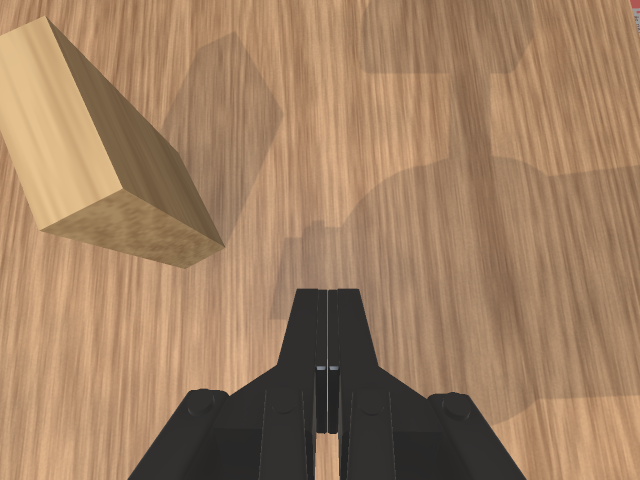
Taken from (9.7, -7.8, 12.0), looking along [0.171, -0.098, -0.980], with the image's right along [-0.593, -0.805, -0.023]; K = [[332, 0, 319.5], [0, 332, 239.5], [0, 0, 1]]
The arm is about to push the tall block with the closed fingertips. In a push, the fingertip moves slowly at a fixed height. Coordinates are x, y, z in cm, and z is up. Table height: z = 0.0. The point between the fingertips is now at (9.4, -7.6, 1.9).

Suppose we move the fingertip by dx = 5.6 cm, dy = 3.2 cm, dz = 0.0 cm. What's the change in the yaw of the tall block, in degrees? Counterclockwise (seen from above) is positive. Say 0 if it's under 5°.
-35
